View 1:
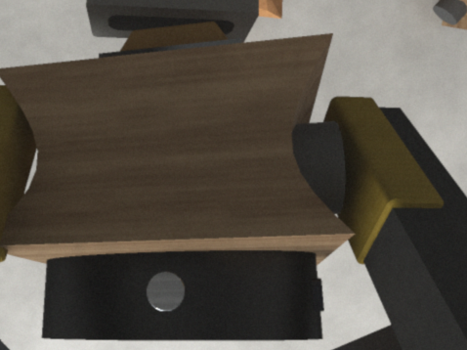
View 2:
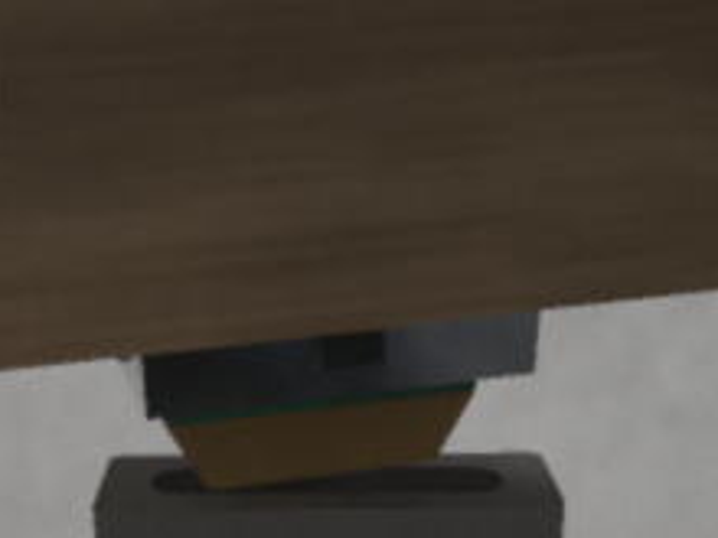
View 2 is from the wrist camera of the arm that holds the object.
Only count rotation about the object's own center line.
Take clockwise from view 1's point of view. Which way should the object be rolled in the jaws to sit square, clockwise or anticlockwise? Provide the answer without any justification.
clockwise
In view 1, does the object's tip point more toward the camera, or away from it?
away
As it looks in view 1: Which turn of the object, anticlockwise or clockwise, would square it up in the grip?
clockwise
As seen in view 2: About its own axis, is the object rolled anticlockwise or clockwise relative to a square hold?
anticlockwise
